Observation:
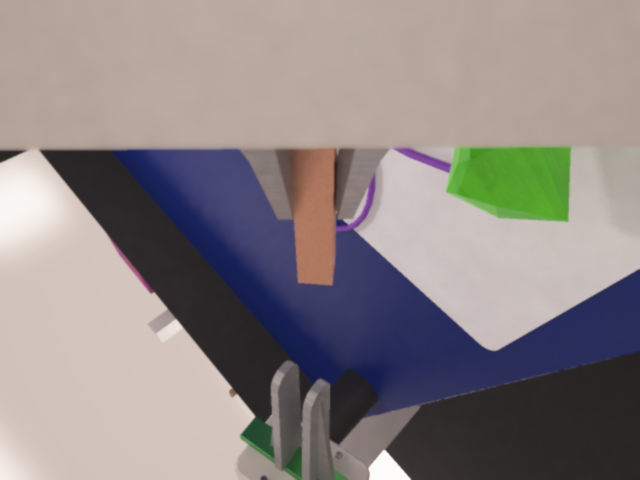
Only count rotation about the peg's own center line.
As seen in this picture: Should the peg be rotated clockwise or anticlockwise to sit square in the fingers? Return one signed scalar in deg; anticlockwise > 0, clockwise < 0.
7.2
